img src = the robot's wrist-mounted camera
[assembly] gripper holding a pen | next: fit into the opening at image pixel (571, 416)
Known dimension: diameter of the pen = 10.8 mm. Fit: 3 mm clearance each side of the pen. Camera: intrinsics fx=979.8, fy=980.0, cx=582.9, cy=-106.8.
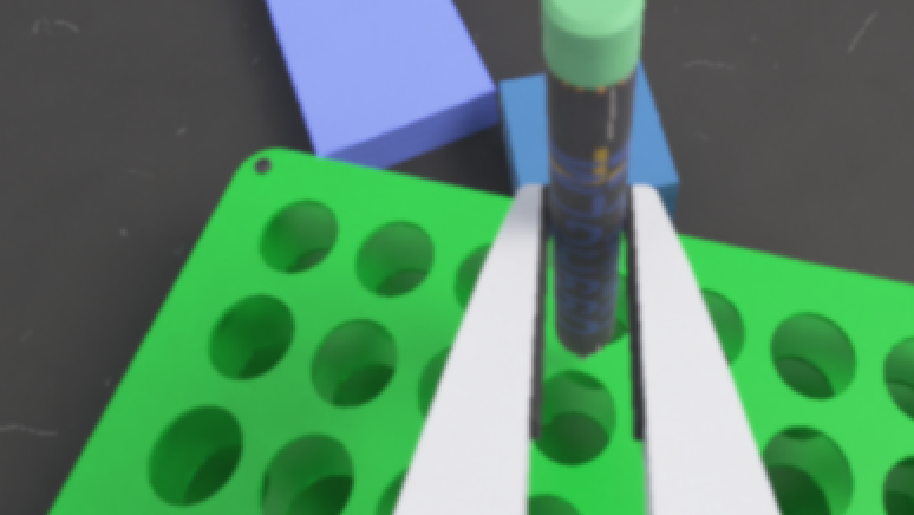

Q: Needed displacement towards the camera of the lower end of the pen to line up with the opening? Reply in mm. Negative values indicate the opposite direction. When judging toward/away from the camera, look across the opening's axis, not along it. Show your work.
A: Lower end at [583, 358], opening at [571, 416]
Gap along the axis ≈ 2.1 mm
Pushed straight in, it lands at [583, 363]
Its miss has a component of 53.4 px further from the camera
Scale that way ≈ 5.5 px/mm
Offset = 53.4 / 5.5 = 9.7 mm
=> 9.7
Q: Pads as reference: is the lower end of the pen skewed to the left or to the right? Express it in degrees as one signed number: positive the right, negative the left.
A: 0
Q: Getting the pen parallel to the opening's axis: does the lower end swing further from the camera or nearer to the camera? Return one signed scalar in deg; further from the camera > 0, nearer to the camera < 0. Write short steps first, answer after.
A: Lower end at [583, 358]
50 mm back along its center line: [586, 254]
If it were straight, that would be at [585, 231]
The difference has a component of 22.2 px nearer to the camera
At about 6.0 px/mm, that's 22.2 / 6.0 = 3.7 mm
Its top leans asin(3.7 / 50) = 4° that way, so its lower end points further from the camera
=> -4
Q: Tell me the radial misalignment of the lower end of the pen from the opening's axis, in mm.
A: 9.9
